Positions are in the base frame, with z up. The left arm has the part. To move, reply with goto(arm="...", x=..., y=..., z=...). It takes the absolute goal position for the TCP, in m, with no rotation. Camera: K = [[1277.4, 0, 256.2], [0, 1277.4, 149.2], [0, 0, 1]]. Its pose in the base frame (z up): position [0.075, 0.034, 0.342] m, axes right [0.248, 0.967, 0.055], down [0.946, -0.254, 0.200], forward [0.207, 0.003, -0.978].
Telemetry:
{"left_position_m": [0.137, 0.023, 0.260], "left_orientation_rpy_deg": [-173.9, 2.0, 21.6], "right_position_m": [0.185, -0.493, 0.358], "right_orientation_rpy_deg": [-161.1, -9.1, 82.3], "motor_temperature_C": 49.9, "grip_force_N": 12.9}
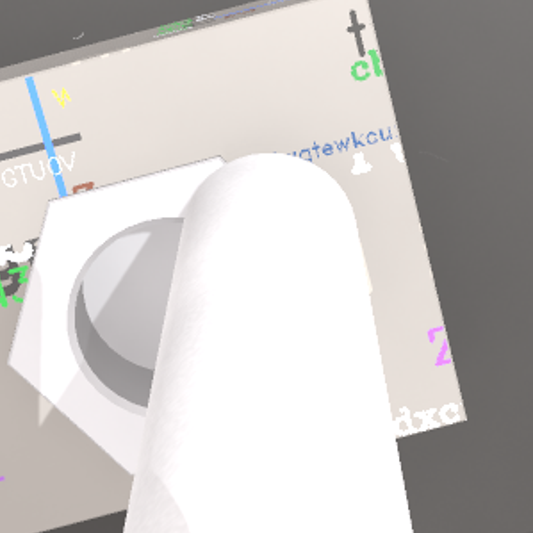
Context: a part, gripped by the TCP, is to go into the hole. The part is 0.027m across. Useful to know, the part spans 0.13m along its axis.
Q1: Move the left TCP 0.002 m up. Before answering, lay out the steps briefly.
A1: Now at [0.137, 0.023, 0.260]
Move by [0.000, 0.000, 0.002]
x: 0.137 + 0.000 = 0.137
y: 0.023 + 0.000 = 0.023
z: 0.260 + 0.002 = 0.262
Answer: goto(arm="left", x=0.137, y=0.023, z=0.262)

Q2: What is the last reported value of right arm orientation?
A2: [-161.1, -9.1, 82.3]

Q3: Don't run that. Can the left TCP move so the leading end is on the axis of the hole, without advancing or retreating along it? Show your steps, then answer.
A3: Now at [0.137, 0.023, 0.260]
Move by [0.010, -0.018, 0.000]
x: 0.137 + 0.010 = 0.147
y: 0.023 - 0.018 = 0.005
z: 0.260 + 0.000 = 0.260
Answer: goto(arm="left", x=0.147, y=0.005, z=0.260)
